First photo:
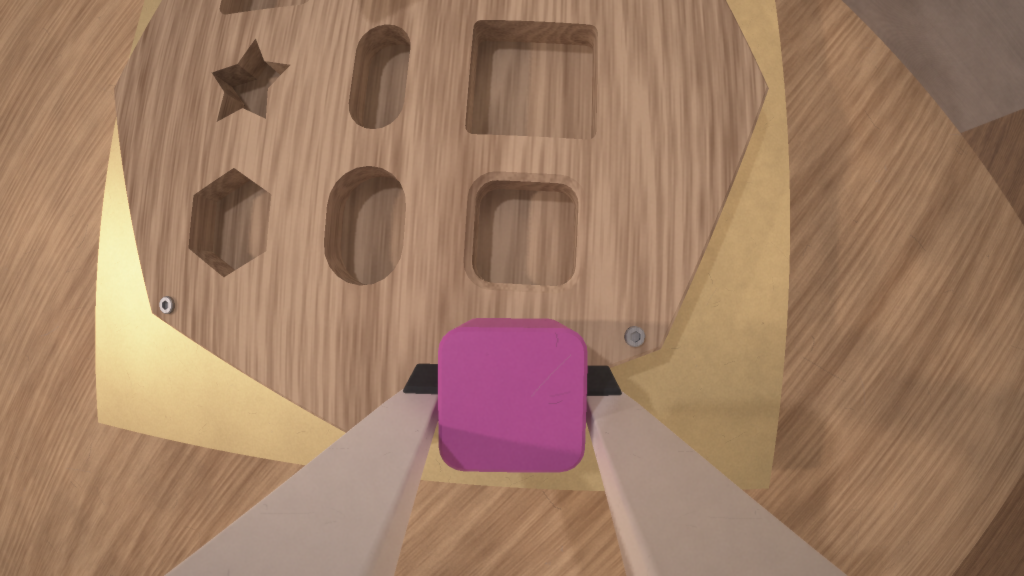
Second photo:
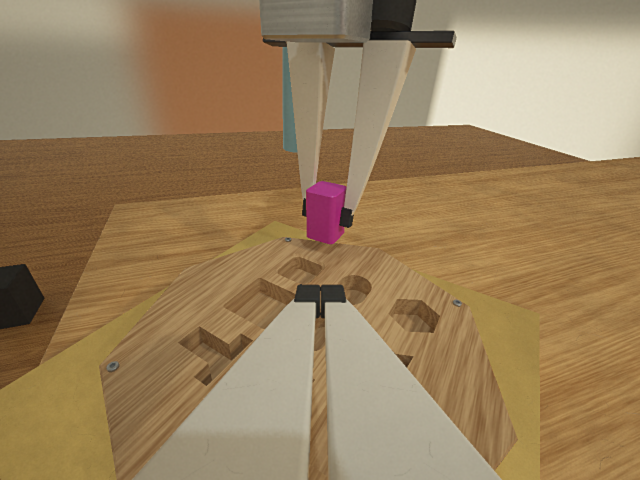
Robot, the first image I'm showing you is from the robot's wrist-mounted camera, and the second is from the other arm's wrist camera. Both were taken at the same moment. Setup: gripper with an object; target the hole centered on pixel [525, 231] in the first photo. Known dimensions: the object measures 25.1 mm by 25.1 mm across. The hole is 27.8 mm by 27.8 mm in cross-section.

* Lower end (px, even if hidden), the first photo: [512, 370]
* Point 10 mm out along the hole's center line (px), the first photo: [525, 226]
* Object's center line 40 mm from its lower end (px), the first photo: [512, 402]
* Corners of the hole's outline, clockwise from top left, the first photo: [476, 177], [580, 182], [575, 286], [469, 281]
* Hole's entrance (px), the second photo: [300, 267]
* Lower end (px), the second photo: [325, 234]
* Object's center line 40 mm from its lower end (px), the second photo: [326, 188]
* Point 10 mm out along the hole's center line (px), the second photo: [300, 256]
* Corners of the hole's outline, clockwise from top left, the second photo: [274, 270], [295, 253], [325, 264], [305, 284]
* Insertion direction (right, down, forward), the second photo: [-0.04, 0.85, 0.53]
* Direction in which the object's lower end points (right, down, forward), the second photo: [-0.02, 0.86, 0.51]
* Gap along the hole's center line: 12 mm
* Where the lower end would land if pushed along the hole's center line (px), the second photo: [324, 247]
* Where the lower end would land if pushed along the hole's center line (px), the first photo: [514, 363]

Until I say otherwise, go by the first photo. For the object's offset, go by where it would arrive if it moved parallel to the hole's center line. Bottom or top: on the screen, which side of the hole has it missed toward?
bottom

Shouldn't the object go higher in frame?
Yes

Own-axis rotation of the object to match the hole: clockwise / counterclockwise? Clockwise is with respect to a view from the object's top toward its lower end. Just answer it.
Clockwise

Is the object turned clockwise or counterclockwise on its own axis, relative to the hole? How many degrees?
Counterclockwise, 2.5°

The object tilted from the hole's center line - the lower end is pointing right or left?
Left

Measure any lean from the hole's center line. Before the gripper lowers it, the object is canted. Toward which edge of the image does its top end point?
Right

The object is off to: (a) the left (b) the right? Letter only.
a

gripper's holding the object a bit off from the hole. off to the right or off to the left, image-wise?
to the left
